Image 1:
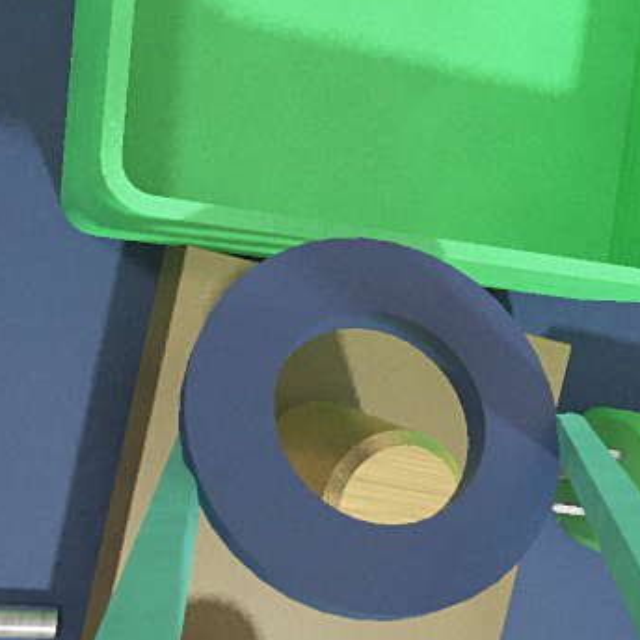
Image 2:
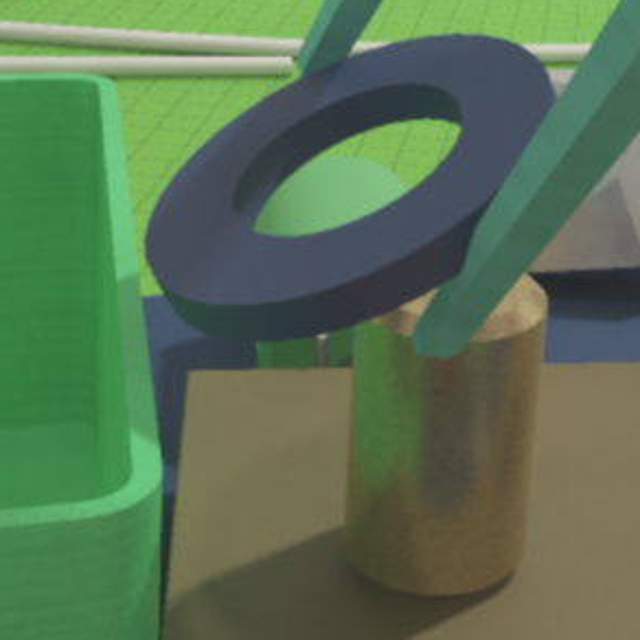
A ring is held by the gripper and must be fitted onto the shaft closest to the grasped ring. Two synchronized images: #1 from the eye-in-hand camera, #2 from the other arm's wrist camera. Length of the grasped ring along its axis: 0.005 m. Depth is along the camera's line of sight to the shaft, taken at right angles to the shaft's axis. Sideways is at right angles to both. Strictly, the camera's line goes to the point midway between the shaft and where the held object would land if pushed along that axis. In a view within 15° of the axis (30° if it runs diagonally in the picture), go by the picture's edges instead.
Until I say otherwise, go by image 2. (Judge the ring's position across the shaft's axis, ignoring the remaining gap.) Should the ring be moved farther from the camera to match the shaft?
Yes

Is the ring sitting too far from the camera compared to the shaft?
No

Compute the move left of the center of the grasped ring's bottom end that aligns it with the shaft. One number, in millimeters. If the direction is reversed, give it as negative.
-11

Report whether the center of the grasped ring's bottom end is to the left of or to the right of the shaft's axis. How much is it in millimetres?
11 mm left

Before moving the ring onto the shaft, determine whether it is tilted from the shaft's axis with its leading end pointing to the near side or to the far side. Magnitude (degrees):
12 degrees to the far side

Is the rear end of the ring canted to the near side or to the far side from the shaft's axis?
Near side

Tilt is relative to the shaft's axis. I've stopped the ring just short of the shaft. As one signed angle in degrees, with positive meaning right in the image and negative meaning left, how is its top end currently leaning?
-25°

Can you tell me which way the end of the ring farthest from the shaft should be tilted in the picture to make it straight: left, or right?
Right
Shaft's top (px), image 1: (400, 510)
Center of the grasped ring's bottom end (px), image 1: (369, 427)
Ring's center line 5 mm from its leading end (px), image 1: (382, 414)
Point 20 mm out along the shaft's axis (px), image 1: (466, 547)
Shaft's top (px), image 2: (453, 282)
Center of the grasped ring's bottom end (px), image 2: (366, 192)
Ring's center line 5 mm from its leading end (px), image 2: (348, 156)
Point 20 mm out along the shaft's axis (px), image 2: (464, 130)
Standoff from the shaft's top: 19 mm
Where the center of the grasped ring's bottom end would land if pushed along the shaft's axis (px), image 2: (357, 348)
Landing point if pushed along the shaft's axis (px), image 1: (317, 407)

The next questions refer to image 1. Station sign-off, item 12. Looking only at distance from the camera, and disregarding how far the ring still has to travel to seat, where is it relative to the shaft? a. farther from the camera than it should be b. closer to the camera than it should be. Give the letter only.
b

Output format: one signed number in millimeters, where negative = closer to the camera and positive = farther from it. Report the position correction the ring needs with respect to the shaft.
19

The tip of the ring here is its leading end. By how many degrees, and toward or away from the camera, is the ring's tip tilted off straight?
15 degrees, away from the camera.

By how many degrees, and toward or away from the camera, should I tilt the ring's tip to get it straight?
15 degrees, toward the camera.
